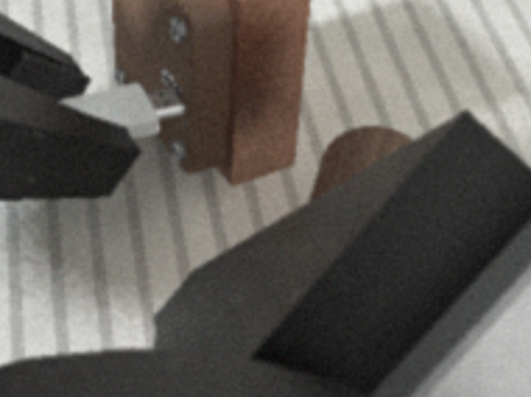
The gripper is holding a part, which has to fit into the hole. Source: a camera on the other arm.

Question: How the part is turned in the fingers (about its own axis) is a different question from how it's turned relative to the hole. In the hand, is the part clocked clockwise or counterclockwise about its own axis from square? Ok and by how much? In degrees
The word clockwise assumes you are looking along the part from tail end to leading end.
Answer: Hard to tell from this view: probably between 4° clockwise and 31° counterclockwise. I'd look again from closer, or from another side.
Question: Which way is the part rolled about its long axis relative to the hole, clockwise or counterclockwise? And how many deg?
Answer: Unclear from this view: probably between 22° clockwise and 12° counterclockwise. A closer look or another angle would help.
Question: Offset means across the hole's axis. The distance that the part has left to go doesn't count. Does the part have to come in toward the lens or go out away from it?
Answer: out
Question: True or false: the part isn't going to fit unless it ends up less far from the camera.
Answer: False
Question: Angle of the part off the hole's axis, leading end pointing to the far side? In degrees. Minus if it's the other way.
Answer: -5
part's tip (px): x=178, y=100
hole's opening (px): x=171, y=84
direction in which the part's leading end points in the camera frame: [0.95, -0.27, 0.17]
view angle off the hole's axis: 69°
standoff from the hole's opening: 0.001 m
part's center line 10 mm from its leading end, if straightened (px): x=137, y=113
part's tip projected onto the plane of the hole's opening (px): x=180, y=99
